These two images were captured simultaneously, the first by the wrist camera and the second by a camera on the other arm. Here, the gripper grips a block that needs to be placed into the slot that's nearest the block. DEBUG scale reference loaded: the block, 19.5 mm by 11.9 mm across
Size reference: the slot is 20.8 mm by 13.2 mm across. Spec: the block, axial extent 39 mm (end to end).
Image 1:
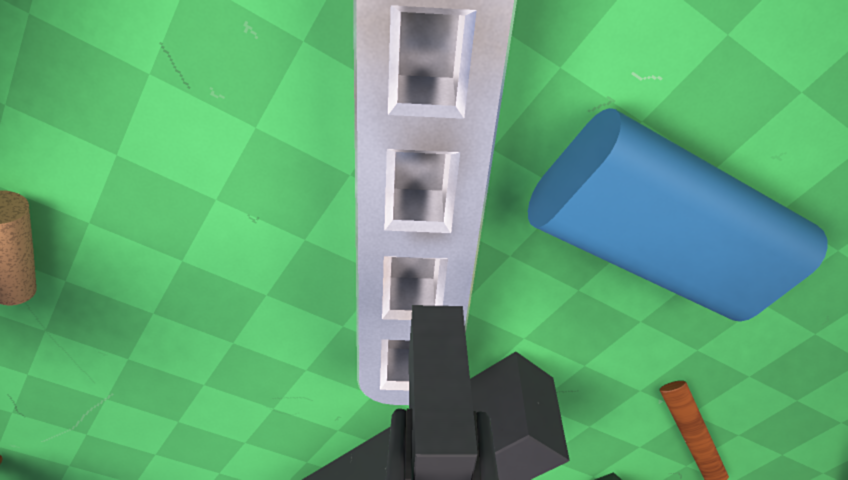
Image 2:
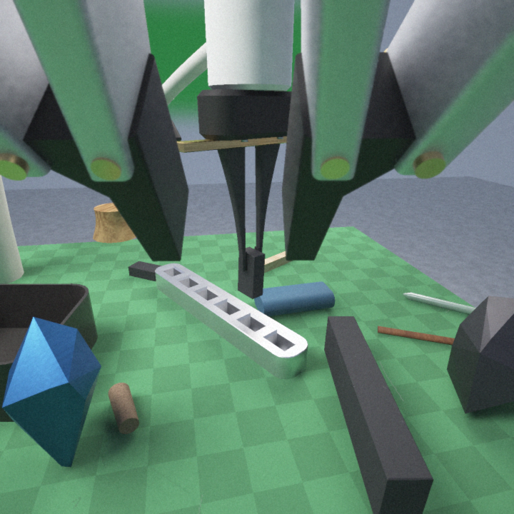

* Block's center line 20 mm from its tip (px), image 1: [438, 401]
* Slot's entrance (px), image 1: [413, 290]
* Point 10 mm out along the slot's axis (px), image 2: [252, 312]
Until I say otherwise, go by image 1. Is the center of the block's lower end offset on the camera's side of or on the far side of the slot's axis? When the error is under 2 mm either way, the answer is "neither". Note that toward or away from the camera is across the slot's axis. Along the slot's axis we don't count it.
Camera's side
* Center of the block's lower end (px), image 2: [250, 293]
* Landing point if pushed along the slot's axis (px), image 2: [249, 315]
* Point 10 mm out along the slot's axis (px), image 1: [413, 316]
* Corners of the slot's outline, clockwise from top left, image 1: [391, 262], [440, 263], [434, 316], [389, 314]
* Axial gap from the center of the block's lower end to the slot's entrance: 0.023 m
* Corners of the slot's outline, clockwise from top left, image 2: [239, 319], [250, 314], [266, 324], [255, 330]
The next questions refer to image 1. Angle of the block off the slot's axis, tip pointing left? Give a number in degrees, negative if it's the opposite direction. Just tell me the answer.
1
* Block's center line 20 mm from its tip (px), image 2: [251, 272]
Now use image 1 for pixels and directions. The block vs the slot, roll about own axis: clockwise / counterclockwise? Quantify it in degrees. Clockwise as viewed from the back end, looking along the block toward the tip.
0 degrees
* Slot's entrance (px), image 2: [252, 321]
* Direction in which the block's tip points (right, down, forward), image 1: [-0.03, -0.67, 0.74]
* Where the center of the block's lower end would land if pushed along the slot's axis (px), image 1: [432, 267]
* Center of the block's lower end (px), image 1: [434, 331]
